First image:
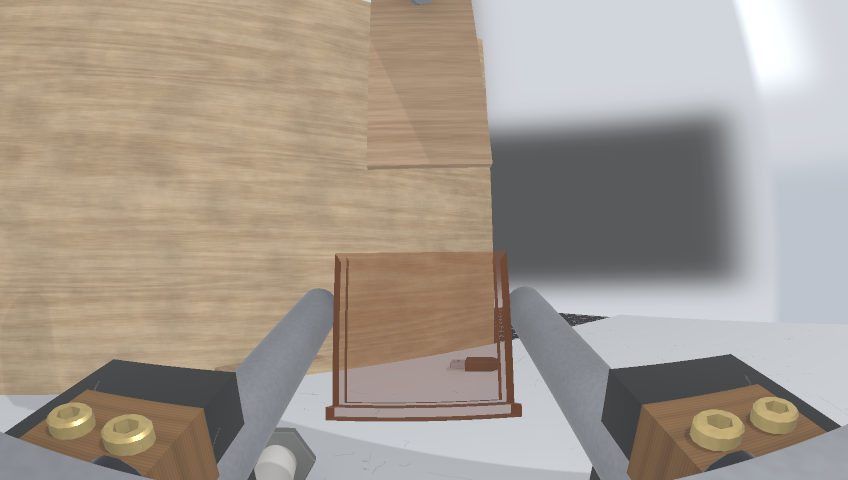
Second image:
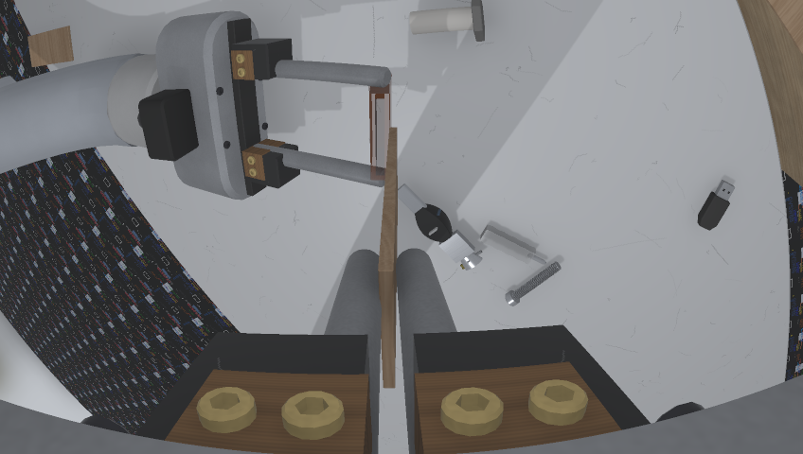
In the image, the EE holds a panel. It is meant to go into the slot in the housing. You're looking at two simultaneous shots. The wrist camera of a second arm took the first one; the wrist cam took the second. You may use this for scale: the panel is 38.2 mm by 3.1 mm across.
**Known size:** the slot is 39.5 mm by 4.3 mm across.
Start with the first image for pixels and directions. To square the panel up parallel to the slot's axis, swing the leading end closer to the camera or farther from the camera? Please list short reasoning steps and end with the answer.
Leading end at [430, 166]
50 mm back along its center line: [423, 41]
If it were straight, that would be at [426, 45]
The difference has a component of 3.4 px closer to the camera
At about 1.85 px/mm, that's 3.4 / 1.85 = 1.8 mm
Its tail end leans asin(1.8 / 50) = 2° that way, so its leading end points farther from the camera
Final answer: closer
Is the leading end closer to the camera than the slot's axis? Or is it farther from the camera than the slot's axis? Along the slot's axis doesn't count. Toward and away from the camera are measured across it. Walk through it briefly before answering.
The first image: leading end at [430, 166], slot at [420, 257]
The second image: leading end at [393, 170], slot at [379, 138]
Let g be the gap along the axis, d the offset away from the first image's camera, and s the offset to the right in the first image
s ≈ 3.2 mm
In the first image it looks 27.5 mm out along the axis: 0.96 g - 0.27 d = 27.5
In the second image it looks 6.1 mm across the axis (right is positive): 1.0 d = 6.1
Solving: g = 30.4 mm, d = 6.1 mm
Final answer: farther
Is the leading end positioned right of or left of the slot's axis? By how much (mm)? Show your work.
Leading end at [430, 166], slot at [420, 257]
Gap along the axis ≈ 30.3 mm
Pushed straight in, it lands at [432, 262]
Its miss has a component of 11.5 px right
Scale that way ≈ 3.64 px/mm
Offset = 11.5 / 3.64 = 3.2 mm
Final answer: 3.2 mm right
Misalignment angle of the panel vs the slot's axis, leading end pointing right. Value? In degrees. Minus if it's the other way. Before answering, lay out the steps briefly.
Leading end at [430, 166]
50 mm back along its center line: [423, 41]
If it were straight, that would be at [426, 45]
The difference has a component of 2.6 px left
At about 2.8 px/mm, that's 2.6 / 2.8 = 0.9 mm
Its tail end leans asin(0.9 / 50) = 1° that way, so its leading end points right
Final answer: +1
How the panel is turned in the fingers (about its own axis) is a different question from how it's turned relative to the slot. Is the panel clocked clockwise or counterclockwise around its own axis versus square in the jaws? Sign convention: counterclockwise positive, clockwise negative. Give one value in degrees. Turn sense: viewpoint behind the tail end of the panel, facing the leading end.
0
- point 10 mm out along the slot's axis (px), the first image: [420, 222]
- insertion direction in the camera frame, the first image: [0.02, 0.95, -0.30]
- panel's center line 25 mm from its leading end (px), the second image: [392, 197]
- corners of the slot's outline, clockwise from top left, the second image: [374, 99], [384, 98], [384, 175], [375, 175]
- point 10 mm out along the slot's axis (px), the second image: [379, 145]
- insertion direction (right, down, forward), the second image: [-0.03, -0.53, 0.85]
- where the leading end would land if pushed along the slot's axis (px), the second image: [392, 144]
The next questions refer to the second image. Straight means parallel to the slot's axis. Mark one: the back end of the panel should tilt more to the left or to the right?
right
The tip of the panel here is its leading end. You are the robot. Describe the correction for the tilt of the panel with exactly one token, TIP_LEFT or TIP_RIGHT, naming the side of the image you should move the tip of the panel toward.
TIP_LEFT
